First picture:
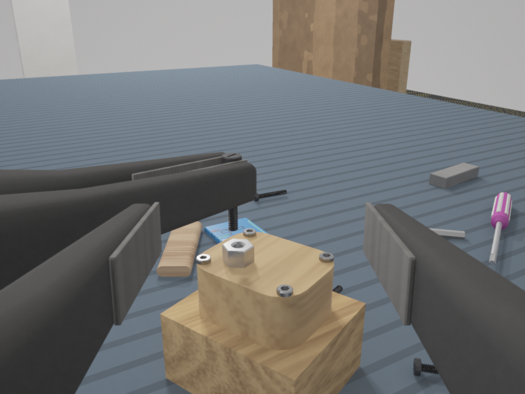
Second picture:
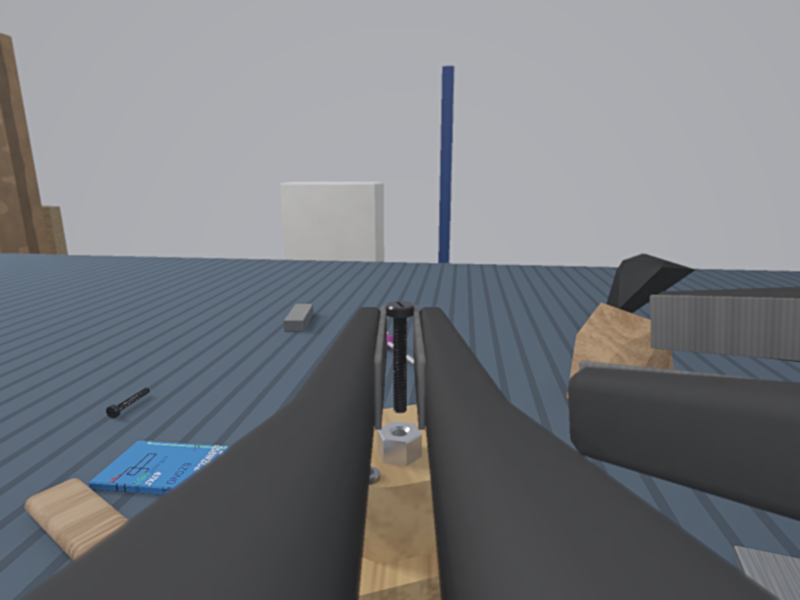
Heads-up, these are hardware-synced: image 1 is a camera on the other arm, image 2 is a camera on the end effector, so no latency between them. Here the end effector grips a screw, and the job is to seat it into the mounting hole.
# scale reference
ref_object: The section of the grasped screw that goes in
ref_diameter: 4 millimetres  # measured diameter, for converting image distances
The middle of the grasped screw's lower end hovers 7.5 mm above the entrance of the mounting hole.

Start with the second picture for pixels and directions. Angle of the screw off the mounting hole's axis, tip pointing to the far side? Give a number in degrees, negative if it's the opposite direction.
0

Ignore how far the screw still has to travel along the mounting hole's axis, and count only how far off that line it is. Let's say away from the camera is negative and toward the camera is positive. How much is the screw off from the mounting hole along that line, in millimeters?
+2.3 mm

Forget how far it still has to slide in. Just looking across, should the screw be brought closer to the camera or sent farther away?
farther away

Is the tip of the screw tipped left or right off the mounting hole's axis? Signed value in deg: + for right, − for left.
0
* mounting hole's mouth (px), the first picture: [238, 244]
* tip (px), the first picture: [233, 229]
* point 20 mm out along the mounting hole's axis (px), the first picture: [237, 198]
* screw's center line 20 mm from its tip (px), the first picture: [232, 181]
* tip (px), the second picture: [400, 410]
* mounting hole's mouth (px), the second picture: [399, 431]
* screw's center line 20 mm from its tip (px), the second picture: [400, 341]
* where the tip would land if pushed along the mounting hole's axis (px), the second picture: [400, 435]
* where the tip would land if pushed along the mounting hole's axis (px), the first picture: [233, 246]

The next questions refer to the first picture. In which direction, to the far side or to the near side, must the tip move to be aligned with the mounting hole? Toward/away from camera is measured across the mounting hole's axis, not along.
far side

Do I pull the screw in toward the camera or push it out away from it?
Push it out away from the camera, 1.4 mm.
